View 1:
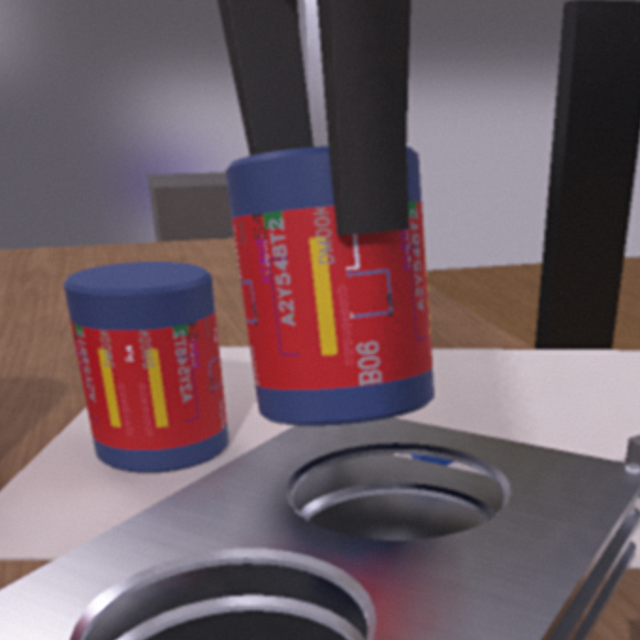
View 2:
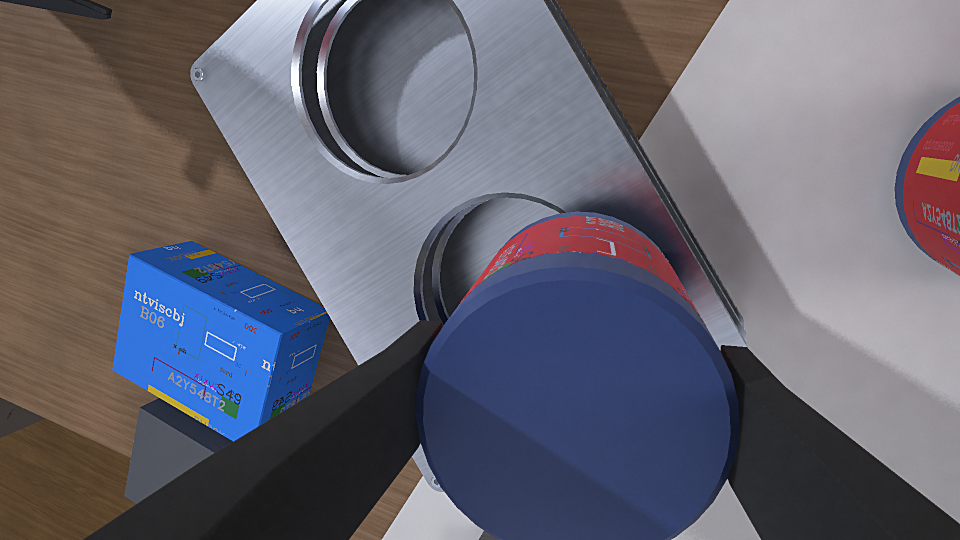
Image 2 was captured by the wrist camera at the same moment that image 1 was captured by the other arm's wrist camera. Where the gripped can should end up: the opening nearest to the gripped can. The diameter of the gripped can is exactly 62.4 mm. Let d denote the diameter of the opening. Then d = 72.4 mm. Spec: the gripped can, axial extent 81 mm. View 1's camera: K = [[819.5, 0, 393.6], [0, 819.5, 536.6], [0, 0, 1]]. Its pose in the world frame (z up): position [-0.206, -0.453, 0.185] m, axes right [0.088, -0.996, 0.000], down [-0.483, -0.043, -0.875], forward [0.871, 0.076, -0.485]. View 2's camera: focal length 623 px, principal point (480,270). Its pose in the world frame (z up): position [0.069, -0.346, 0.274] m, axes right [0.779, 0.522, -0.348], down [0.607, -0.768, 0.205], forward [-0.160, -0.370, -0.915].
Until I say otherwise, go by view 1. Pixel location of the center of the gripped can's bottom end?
(347,407)
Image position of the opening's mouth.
(398,485)
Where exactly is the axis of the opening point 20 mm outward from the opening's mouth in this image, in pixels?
(398,430)
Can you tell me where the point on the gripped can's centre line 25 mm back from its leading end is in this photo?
(340,336)
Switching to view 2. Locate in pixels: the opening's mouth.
(508,297)
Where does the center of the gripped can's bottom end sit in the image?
(578,308)
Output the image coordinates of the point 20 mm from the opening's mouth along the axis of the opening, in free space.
(489,312)
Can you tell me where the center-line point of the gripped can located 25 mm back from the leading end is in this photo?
(576,333)
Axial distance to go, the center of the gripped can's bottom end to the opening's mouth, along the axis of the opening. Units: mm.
19.2 mm
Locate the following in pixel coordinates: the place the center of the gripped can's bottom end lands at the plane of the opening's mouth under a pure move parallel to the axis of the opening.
(589,294)
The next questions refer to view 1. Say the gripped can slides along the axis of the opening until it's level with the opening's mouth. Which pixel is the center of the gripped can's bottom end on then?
(349,457)
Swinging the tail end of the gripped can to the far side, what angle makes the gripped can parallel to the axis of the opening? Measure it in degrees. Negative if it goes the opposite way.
-10
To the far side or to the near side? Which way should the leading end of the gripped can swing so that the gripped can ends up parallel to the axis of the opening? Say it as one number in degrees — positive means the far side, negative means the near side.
+10
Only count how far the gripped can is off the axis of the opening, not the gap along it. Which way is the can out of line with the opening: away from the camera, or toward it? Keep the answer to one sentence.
It is out of line away from the camera.
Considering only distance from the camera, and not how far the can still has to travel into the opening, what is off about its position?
It is too far from the camera
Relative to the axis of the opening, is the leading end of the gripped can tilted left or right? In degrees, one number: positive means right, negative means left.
+4
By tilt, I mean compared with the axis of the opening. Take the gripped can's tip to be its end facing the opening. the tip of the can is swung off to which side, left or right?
right
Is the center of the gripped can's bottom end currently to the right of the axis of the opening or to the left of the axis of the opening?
left
